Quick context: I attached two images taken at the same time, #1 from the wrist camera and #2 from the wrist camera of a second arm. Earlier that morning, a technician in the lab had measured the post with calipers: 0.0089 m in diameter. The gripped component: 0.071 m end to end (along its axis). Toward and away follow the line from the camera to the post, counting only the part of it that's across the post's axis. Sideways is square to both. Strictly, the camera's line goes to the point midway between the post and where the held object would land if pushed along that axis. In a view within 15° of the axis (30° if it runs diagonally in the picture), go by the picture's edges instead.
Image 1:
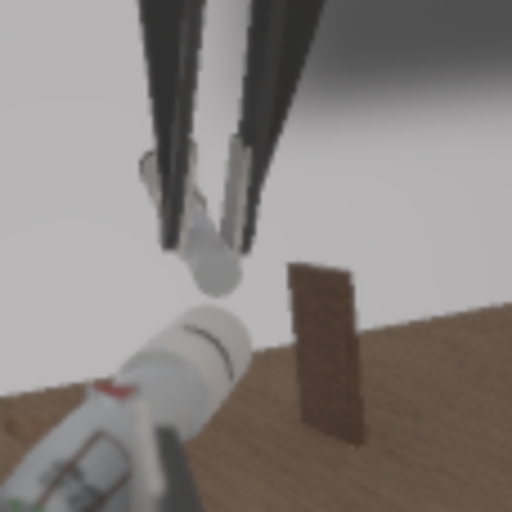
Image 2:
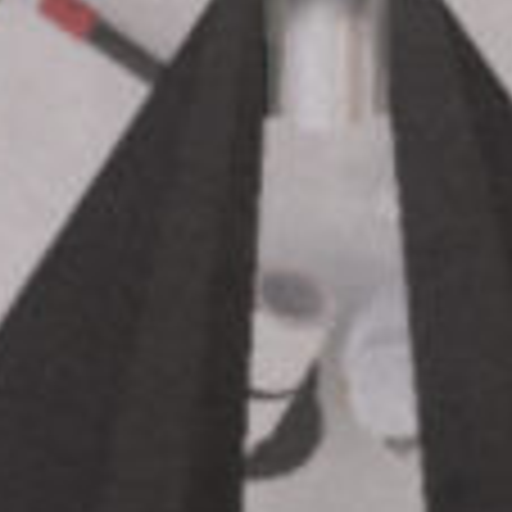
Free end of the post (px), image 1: [217, 274]
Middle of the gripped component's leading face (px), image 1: [210, 346]
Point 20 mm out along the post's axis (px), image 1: [233, 302]
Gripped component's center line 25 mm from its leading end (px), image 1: [161, 397]
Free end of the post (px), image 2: [327, 112]
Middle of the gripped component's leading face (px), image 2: [292, 294]
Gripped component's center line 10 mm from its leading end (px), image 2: [267, 342]
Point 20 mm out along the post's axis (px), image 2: [328, 244]
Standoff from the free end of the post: 32.1 mm
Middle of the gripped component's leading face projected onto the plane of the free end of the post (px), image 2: [286, 95]
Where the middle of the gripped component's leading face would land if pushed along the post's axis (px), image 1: [189, 294]
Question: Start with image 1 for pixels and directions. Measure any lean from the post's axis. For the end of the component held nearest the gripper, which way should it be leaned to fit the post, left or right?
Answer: right
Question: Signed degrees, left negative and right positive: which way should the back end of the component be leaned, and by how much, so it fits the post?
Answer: +20°
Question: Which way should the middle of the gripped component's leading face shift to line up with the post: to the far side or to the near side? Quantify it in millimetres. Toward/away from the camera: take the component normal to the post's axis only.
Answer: 1.1 mm to the near side
